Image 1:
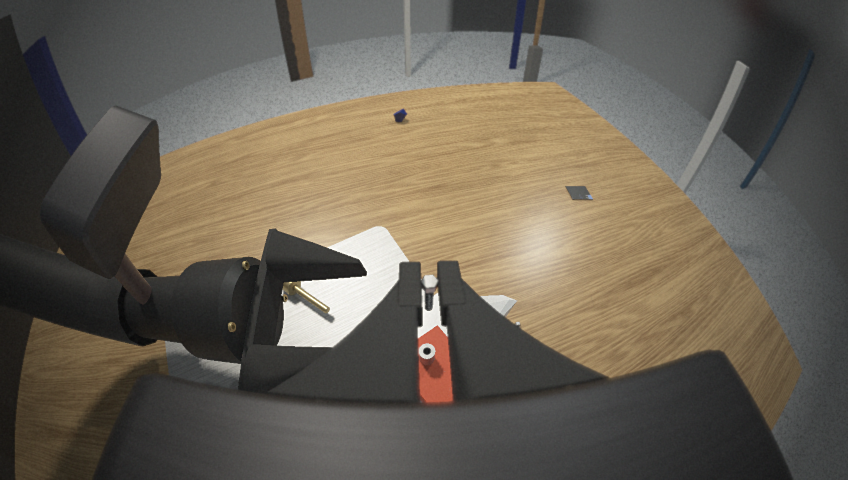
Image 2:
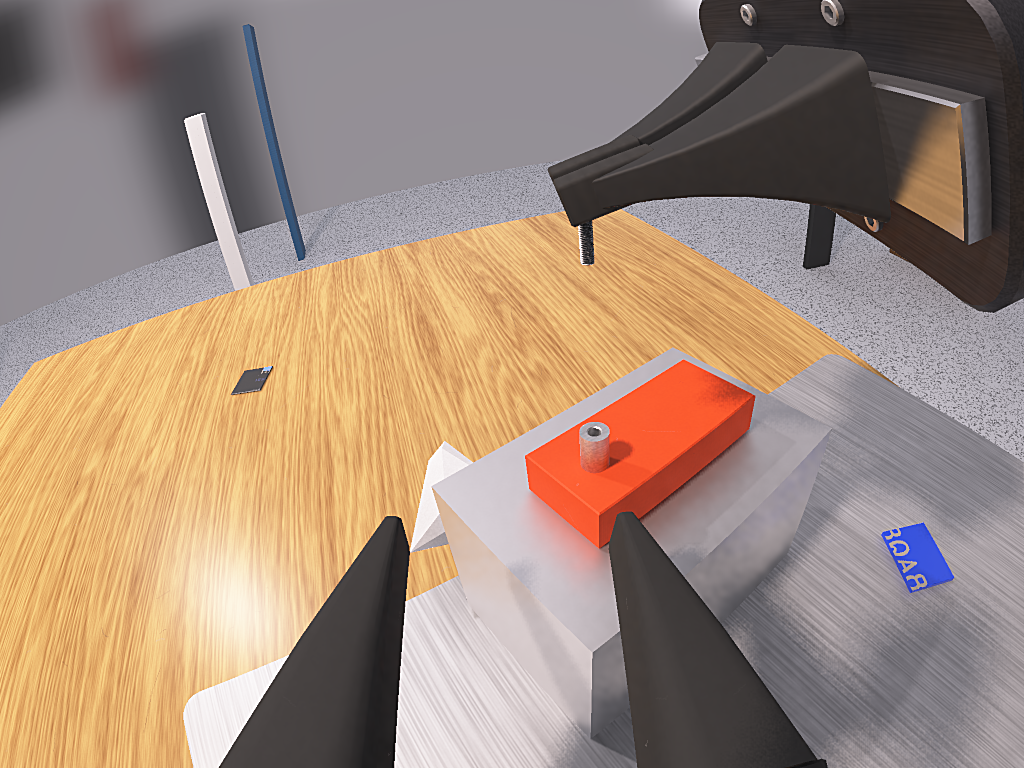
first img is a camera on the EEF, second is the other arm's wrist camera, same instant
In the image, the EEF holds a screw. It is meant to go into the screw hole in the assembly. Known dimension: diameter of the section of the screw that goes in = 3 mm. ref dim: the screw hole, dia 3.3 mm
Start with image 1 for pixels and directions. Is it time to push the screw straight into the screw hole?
Yes. It's lined up and straight, so slide it straight in.
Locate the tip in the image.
x=428, y=307
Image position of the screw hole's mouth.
x=427, y=351
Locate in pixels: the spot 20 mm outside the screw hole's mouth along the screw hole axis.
x=427, y=335
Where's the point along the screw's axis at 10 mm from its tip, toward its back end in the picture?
x=429, y=292
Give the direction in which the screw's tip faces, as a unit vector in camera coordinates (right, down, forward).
[0.00, 0.64, 0.77]
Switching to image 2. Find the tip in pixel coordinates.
x=587, y=263
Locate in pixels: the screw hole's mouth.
x=594, y=431
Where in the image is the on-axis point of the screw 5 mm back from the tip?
x=586, y=240
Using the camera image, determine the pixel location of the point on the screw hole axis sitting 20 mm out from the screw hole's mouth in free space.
x=592, y=363
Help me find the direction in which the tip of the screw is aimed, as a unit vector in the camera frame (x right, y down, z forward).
[0.11, 0.82, 0.57]
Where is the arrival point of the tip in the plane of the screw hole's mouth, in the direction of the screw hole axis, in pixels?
x=594, y=431
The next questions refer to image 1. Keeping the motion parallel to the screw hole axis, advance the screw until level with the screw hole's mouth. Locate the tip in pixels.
x=427, y=350
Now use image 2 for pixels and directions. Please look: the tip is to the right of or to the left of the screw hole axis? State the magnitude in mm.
0.1 mm left
